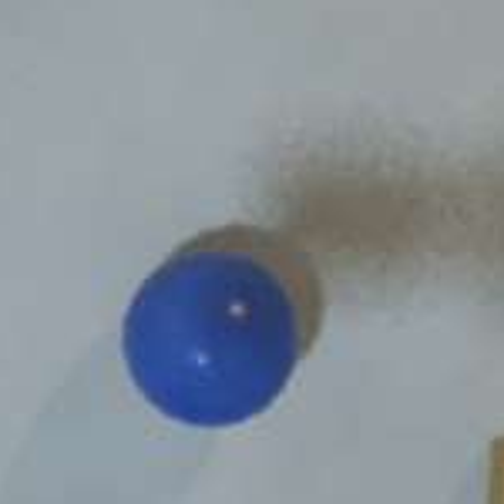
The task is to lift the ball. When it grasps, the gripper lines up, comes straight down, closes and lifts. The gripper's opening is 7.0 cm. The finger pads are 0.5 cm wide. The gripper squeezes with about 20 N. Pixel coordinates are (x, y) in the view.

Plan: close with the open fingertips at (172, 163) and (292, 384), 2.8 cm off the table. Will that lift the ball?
No
